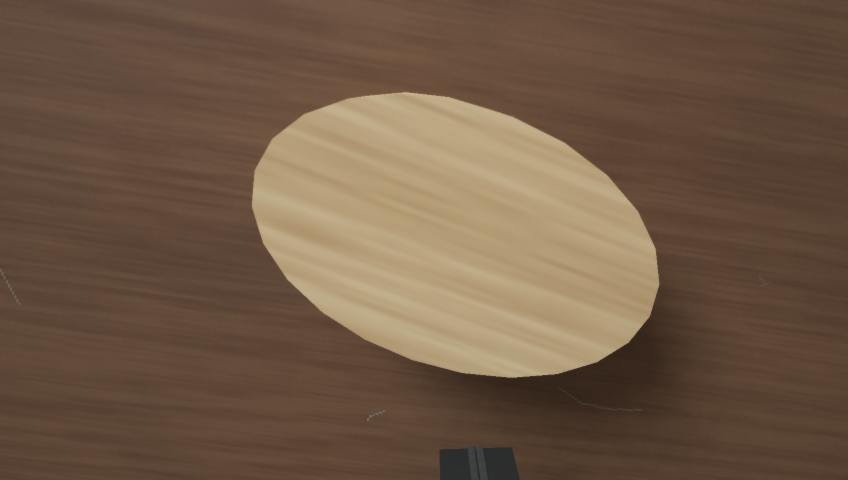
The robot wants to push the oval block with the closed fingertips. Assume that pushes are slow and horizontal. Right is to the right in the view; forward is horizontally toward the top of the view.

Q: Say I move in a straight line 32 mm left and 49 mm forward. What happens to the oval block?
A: It slides, and turns clockwise by about 25° (seen from above).
